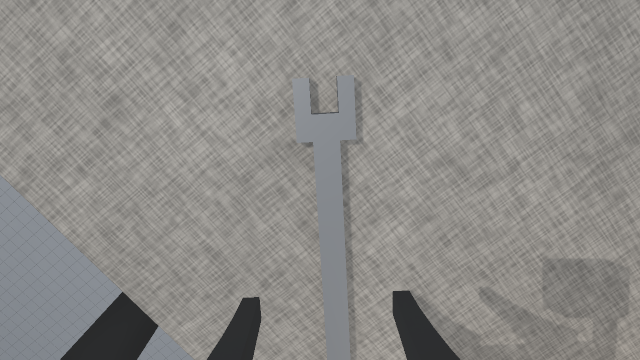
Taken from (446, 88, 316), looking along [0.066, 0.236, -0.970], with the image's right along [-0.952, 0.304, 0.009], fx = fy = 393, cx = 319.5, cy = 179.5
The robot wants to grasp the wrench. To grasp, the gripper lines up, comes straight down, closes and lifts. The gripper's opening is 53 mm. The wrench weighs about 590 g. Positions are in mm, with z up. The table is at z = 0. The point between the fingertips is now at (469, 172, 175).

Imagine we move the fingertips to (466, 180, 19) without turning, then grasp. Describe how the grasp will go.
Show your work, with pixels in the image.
Open fingertips: (294, 205) and (361, 202)
Their height above the table: 19 mm
Way in: clear.
Between the pads: nothing. They close 6 mm short of it.
Answer: The fingers miss it, and close on air.
